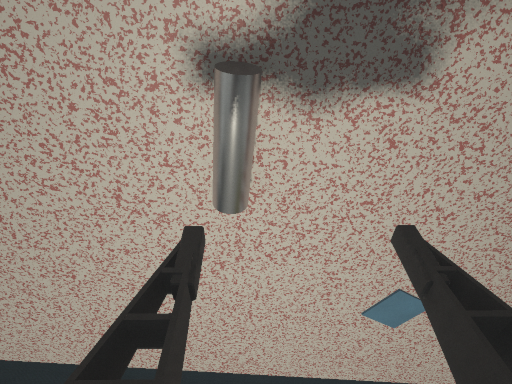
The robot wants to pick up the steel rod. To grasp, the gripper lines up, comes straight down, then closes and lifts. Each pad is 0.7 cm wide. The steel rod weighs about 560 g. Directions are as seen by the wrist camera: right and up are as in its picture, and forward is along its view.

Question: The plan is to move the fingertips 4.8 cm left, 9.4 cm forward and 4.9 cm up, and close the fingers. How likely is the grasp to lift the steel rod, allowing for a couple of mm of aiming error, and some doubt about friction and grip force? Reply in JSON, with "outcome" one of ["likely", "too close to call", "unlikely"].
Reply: {"outcome": "too close to call"}
